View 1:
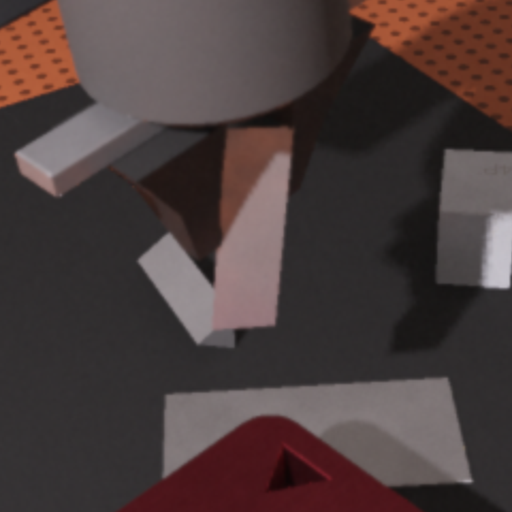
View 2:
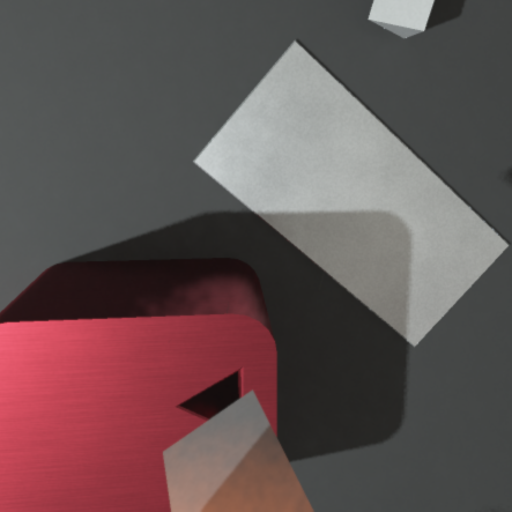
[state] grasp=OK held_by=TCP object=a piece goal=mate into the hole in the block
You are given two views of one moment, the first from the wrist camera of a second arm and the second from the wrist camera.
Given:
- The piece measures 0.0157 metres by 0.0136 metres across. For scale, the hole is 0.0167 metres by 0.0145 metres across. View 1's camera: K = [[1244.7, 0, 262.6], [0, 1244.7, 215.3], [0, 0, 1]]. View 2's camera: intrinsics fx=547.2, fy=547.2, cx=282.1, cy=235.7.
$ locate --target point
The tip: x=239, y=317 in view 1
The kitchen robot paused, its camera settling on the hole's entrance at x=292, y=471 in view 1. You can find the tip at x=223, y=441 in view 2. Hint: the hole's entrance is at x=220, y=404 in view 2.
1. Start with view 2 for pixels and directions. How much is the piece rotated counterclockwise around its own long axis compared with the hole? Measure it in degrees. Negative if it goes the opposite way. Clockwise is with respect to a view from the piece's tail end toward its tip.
0

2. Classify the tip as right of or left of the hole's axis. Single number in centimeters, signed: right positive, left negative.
0.04

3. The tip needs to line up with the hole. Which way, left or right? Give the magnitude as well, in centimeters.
0.04 cm left

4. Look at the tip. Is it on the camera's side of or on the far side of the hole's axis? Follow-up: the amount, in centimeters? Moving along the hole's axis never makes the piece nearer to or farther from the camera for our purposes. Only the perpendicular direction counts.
1.75 cm to the camera's side

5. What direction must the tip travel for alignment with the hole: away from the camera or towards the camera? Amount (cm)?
1.75 cm away

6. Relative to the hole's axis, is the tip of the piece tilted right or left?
left

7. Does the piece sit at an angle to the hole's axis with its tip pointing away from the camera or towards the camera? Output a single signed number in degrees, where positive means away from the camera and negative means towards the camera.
1
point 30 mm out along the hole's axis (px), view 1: x=289, y=386
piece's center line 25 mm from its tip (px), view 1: x=246, y=228
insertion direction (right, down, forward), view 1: [0.04, 0.81, 0.59]
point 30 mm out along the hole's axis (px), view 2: x=222, y=491
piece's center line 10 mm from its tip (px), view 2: x=237, y=483
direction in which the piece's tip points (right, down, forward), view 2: [-0.29, -0.21, 0.94]
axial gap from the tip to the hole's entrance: 4.13 cm
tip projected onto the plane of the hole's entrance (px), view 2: x=221, y=333
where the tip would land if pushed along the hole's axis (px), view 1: x=248, y=435

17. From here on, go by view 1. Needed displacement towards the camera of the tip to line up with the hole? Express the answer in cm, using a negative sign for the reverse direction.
1.35
